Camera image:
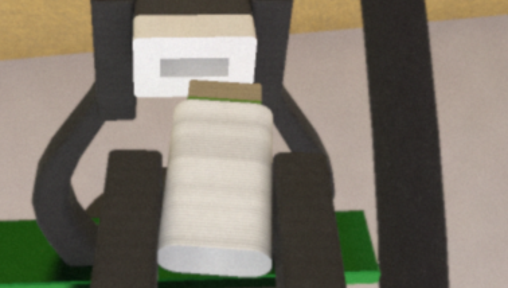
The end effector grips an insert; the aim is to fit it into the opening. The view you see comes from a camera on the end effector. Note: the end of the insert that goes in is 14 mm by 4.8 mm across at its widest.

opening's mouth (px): [194, 67]
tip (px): [225, 89]
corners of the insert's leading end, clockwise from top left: [191, 79], [259, 83], [258, 98], [191, 94]
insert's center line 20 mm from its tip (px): [219, 177]
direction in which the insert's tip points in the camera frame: [0.06, -0.66, 0.75]
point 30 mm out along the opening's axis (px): [202, 179]
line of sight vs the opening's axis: 41°
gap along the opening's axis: 11.9 mm
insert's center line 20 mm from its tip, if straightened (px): [234, 168]
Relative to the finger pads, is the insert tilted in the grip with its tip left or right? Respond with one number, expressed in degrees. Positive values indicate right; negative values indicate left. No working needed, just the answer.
+4
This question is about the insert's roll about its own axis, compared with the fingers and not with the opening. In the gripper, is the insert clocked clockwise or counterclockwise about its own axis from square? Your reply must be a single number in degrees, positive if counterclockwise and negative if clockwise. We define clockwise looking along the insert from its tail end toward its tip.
0
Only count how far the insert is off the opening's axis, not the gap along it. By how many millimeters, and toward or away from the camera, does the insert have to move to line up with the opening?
4.2 mm away from the camera.
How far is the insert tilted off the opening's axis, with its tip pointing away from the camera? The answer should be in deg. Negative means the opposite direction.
-7
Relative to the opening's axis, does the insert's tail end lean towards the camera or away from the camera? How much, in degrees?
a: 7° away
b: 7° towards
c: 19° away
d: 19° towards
a
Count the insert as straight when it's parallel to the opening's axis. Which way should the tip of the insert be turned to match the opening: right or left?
Left
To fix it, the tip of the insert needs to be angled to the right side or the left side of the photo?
It needs to be angled to the left side.
